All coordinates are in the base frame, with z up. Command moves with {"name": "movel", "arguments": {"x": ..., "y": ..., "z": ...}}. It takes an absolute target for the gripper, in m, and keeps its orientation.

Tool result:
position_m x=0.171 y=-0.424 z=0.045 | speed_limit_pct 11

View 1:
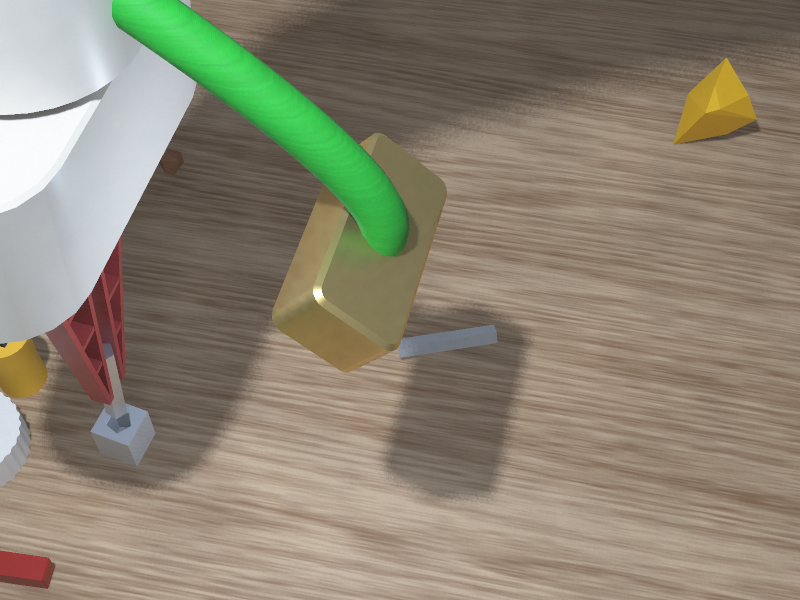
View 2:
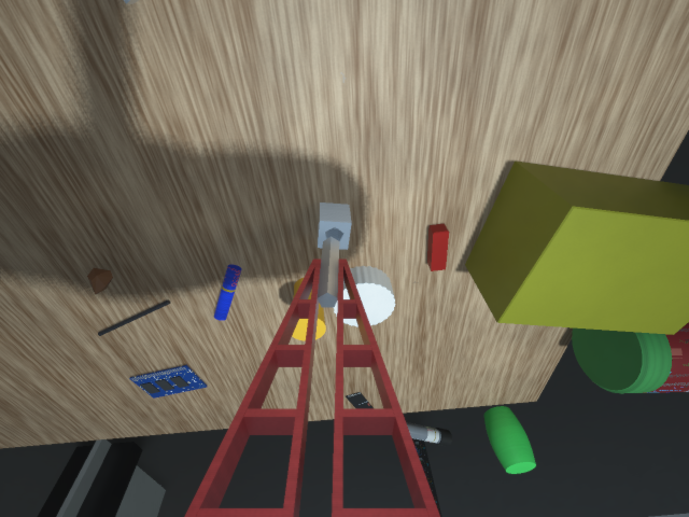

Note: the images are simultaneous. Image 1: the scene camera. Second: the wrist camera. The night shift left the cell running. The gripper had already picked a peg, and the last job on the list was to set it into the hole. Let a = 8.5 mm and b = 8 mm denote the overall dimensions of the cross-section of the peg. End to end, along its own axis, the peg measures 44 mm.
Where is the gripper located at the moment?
x=0.171 y=-0.424 z=0.045
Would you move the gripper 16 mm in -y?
{"name": "movel", "arguments": {"x": 0.171, "y": -0.440, "z": 0.045}}
